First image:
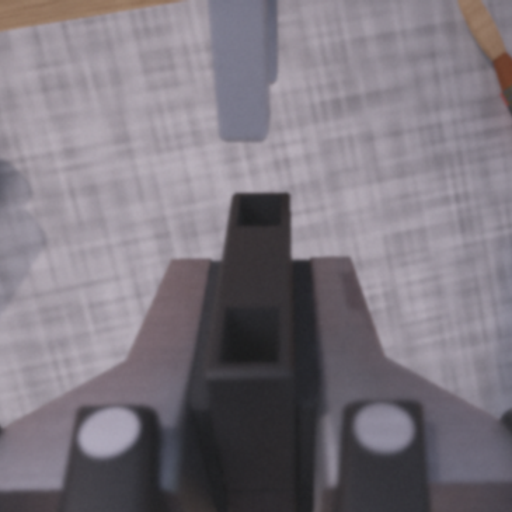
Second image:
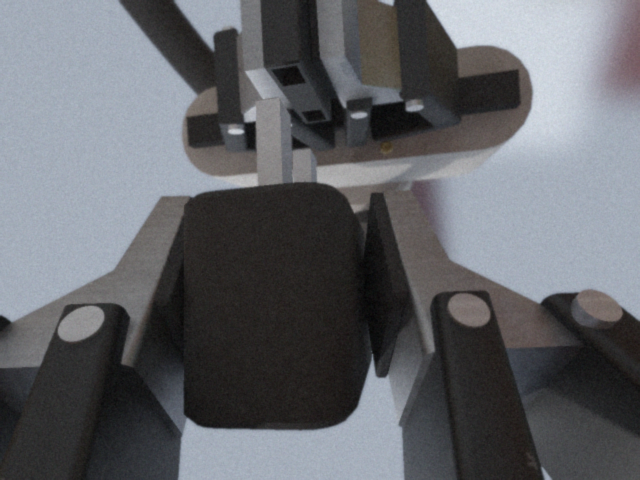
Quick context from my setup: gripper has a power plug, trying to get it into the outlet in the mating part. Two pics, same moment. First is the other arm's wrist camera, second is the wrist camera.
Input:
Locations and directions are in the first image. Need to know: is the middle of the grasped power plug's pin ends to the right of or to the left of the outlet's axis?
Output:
Right
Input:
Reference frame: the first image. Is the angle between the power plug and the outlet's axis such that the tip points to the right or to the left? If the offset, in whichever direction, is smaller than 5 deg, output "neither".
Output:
neither
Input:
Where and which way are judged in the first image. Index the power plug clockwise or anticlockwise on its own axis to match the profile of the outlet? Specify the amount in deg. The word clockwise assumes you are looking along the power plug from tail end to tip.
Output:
1 deg anticlockwise
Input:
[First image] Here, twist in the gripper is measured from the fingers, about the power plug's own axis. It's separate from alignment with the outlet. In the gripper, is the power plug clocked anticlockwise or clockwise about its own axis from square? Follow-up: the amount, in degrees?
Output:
12 deg anticlockwise
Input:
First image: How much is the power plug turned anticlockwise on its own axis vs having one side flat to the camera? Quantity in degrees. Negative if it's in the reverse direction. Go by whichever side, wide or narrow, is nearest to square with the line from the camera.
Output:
-5
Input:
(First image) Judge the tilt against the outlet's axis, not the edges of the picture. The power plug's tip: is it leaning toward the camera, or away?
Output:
toward
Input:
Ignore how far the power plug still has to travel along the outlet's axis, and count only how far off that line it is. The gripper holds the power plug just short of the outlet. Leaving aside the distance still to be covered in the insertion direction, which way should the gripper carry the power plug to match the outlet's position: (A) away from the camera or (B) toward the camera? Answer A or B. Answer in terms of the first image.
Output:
B
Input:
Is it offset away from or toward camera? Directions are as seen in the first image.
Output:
Away
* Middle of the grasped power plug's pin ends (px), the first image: x=255, y=102
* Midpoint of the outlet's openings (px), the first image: x=255, y=262
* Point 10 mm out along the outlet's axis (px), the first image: x=249, y=171
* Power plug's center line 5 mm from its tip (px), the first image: x=253, y=49
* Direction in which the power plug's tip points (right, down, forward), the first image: [0.00, 0.79, 0.61]
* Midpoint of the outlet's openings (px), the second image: x=303, y=98
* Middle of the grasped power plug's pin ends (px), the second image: x=291, y=133
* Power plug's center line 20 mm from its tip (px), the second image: x=295, y=233
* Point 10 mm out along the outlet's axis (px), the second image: x=305, y=141
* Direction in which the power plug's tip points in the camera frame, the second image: [-0.05, -0.99, 0.13]
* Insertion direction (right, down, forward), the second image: [-0.06, -1.00, 0.04]
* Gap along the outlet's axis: 11.9 mm
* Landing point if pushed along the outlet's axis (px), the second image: x=288, y=73
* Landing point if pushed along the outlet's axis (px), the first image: x=261, y=204
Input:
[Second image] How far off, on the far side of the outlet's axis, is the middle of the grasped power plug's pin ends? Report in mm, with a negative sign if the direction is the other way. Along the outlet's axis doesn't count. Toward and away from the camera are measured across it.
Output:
-11.9
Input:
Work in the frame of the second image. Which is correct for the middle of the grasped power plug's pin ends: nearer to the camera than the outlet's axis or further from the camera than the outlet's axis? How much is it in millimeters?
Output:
11.9 mm nearer
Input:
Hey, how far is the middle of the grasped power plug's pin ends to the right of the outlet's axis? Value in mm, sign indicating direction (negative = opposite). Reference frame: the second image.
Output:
-2.9
